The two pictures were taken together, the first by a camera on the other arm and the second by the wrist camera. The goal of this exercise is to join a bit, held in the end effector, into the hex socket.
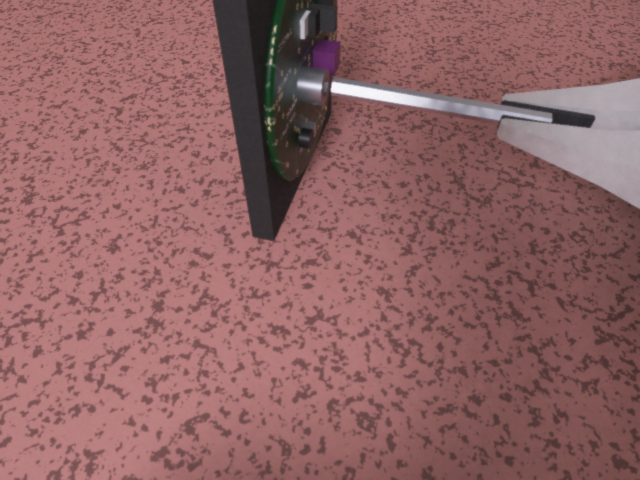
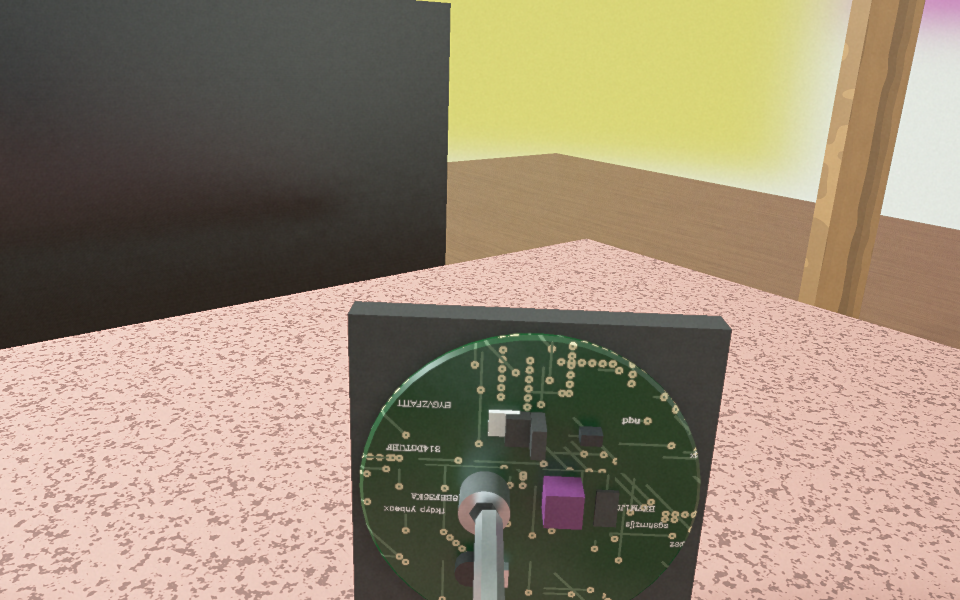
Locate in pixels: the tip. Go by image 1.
(332,86)

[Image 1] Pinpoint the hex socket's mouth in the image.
(325,87)

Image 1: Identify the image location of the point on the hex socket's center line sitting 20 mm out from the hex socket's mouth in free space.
(382,96)

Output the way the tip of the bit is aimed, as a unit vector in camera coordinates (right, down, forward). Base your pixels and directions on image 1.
[-0.97, -0.21, 0.14]

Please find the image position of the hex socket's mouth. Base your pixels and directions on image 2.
(484,514)

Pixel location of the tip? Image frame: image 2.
(489,519)

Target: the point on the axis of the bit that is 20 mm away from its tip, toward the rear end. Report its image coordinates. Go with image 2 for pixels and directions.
(489,581)

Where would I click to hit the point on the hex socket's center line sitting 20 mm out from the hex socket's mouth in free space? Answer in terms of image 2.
(482,572)

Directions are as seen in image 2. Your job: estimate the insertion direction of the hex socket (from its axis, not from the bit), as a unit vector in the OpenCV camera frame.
[0.01, -0.32, 0.95]

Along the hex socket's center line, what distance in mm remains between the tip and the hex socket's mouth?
2.2 mm

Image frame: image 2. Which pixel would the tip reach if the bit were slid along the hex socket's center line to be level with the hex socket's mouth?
(489,513)

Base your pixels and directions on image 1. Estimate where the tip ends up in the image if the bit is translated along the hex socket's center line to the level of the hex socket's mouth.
(326,85)

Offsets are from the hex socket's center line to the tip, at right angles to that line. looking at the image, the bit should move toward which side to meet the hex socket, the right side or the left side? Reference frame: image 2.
the left side

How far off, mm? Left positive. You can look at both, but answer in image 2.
-1.2 mm

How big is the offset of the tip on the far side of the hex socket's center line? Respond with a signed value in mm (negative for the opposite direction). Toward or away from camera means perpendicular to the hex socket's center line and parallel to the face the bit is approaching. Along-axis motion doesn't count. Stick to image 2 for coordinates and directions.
-0.3

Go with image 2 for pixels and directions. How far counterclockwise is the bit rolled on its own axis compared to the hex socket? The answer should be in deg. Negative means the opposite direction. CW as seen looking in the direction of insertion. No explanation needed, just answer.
2

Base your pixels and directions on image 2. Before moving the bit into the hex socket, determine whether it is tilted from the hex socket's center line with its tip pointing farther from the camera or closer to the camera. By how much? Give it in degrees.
Closer, 2 degrees

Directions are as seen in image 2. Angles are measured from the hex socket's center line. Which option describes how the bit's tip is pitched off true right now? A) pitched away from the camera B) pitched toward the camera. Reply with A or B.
B
